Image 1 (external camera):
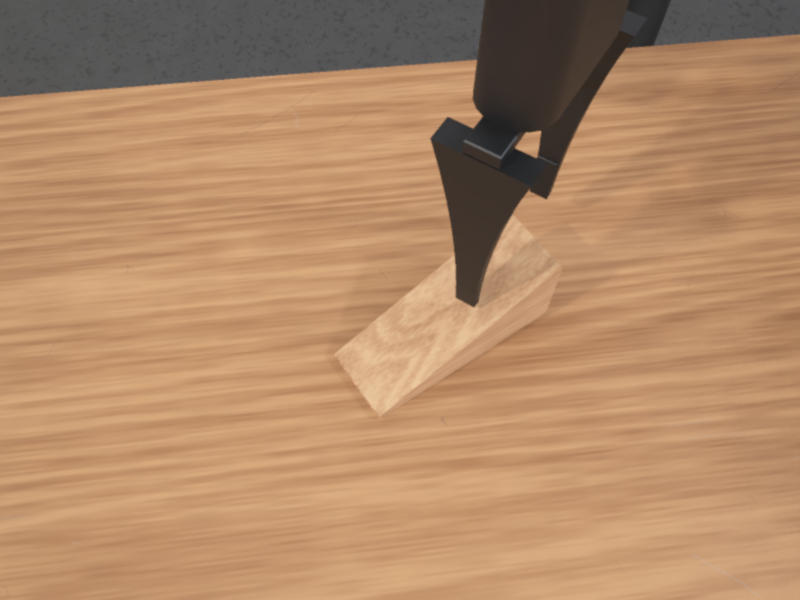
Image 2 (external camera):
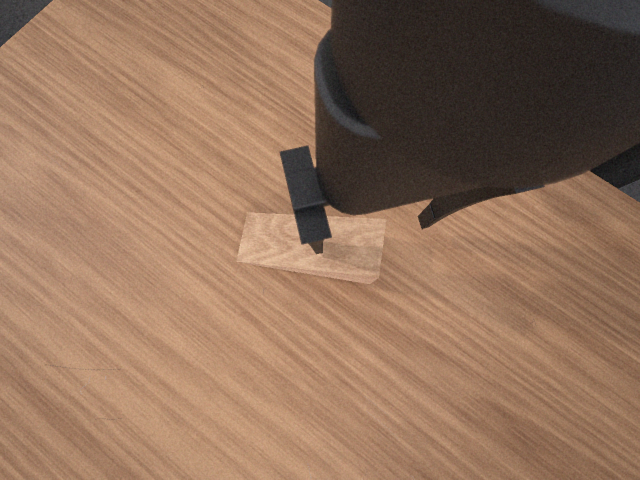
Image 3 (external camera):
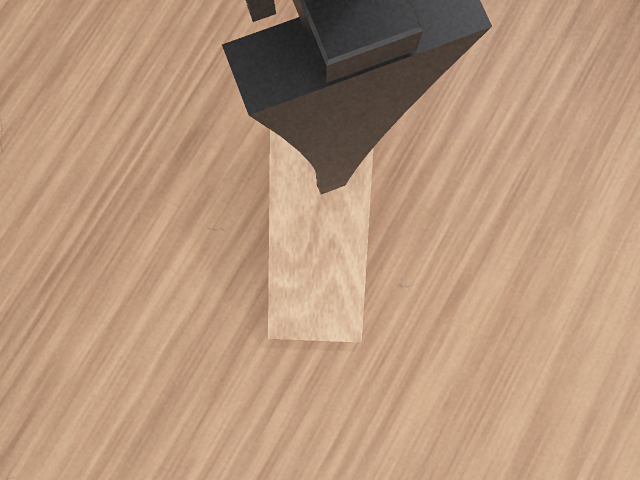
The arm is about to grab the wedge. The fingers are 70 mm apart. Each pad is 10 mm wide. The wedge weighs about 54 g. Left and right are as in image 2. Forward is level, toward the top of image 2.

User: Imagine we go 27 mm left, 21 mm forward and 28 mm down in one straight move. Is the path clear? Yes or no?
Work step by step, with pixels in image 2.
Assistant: Path of the gripper's tip: [370, 234] to [330, 216]
Height above the table: 30 mm to 2 mm
After 7 mm, a finger hits the wedge at [315, 249].
Answer: No
